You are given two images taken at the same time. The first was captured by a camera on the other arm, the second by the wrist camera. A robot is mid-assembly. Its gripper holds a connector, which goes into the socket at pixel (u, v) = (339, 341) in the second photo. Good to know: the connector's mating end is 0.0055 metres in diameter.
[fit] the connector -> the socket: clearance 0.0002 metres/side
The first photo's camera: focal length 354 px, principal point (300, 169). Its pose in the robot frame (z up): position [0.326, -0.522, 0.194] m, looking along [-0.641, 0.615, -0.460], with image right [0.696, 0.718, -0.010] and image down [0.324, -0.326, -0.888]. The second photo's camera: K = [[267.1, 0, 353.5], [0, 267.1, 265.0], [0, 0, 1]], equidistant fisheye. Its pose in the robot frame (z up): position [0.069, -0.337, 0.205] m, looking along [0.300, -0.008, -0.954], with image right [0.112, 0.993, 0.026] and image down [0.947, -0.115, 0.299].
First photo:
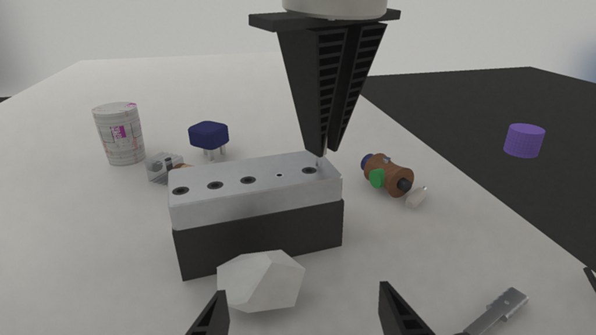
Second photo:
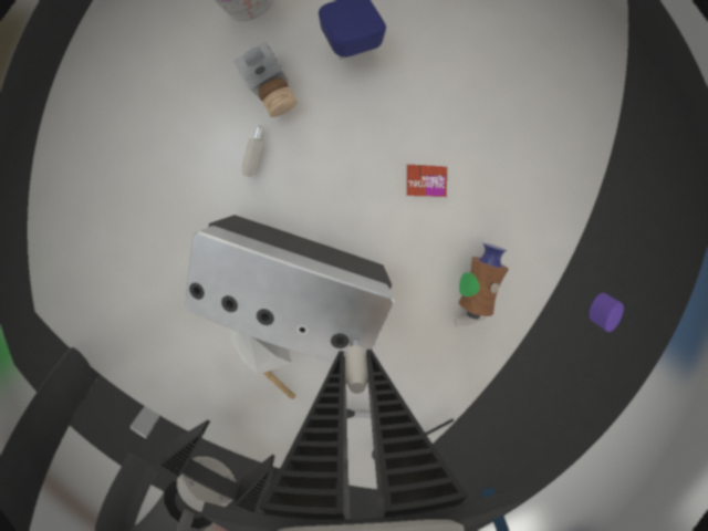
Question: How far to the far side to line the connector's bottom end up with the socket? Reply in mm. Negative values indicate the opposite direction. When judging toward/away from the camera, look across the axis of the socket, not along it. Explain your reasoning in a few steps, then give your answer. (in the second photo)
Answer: The second photo: tip at (354, 343), socket at (339, 341)
The first photo: tip at (318, 165), socket at (309, 170)
Let g be the gap along the axis, d the offset away from the second photo's camera, and s the offset to the right in the second photo
s ≈ 8.9 mm
In the second photo it looks 0.9 mm out along the axis: 0.55 g + 0.83 d - 0.04 s = 0.9
In the first photo it looks 3.5 mm out along the axis: 0.89 g - 0.36 d + 0.29 s = 3.5
Solving: g = 1.3 mm, d = 0.7 mm
So: -0.7
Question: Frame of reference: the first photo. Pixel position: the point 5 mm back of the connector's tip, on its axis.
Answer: (318, 160)
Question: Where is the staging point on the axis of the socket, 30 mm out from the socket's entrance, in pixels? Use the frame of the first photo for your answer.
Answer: (309, 133)
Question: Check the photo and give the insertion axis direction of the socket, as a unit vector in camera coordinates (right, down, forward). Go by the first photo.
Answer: [0.01, 0.89, 0.46]
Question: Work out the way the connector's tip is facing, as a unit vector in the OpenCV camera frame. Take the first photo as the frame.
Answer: [0.00, 0.89, 0.46]
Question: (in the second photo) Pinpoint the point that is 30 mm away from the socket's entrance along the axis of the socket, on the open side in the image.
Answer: (338, 373)
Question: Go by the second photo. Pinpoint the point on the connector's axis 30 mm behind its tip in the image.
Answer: (356, 376)
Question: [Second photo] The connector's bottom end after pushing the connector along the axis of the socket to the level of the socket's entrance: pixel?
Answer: (354, 342)
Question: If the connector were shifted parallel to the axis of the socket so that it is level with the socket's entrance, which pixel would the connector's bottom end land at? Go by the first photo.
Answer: (318, 167)
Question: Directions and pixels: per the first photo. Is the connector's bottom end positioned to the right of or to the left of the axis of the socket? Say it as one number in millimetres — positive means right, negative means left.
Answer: +7.3
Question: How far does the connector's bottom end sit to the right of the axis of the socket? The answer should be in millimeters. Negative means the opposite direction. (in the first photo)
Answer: +7.3
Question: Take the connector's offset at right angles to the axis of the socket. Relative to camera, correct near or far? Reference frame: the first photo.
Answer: Near
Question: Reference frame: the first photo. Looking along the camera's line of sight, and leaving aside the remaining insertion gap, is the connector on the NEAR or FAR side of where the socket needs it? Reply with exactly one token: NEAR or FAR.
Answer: FAR
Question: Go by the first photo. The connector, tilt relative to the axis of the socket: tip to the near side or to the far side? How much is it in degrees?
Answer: 0°
